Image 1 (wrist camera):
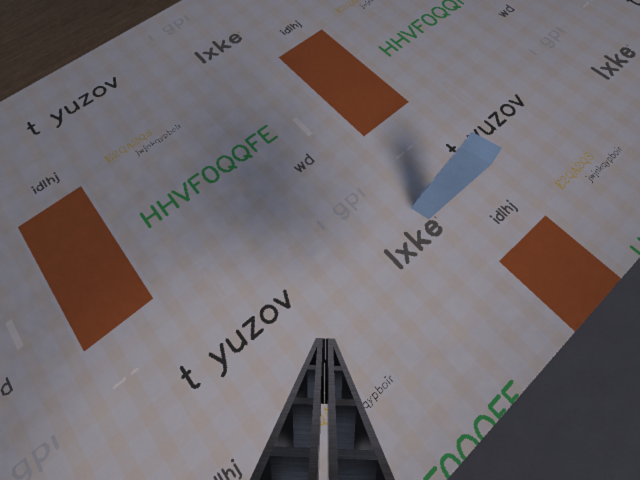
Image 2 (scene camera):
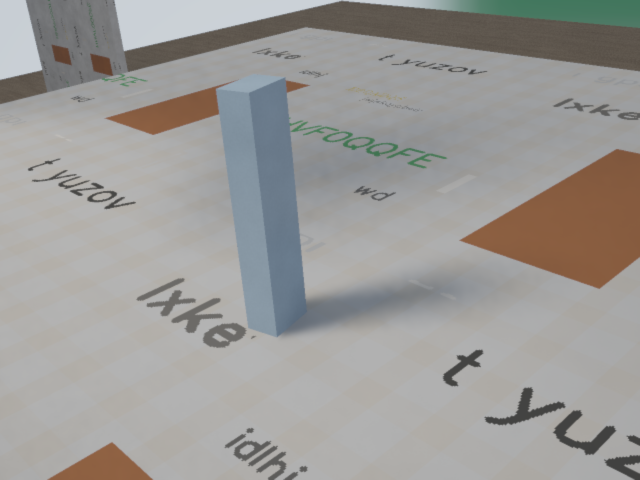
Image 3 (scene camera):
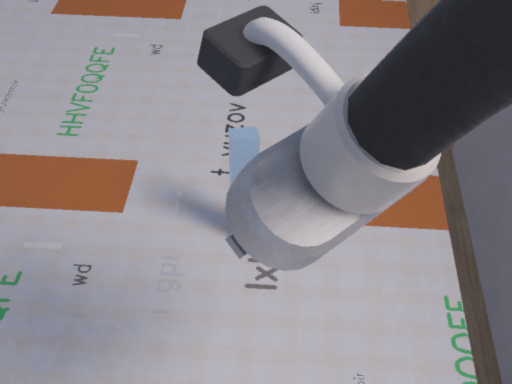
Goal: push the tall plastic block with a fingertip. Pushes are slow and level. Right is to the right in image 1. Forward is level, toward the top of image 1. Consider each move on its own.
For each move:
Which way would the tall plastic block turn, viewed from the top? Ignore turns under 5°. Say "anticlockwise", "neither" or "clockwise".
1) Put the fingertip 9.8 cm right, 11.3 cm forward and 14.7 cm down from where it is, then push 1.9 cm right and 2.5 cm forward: clockwise
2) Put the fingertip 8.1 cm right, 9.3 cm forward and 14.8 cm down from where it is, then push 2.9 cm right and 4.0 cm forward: clockwise
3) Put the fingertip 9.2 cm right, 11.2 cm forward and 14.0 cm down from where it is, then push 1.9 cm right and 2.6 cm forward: clockwise
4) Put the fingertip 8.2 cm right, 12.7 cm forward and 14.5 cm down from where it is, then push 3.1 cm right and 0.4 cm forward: clockwise
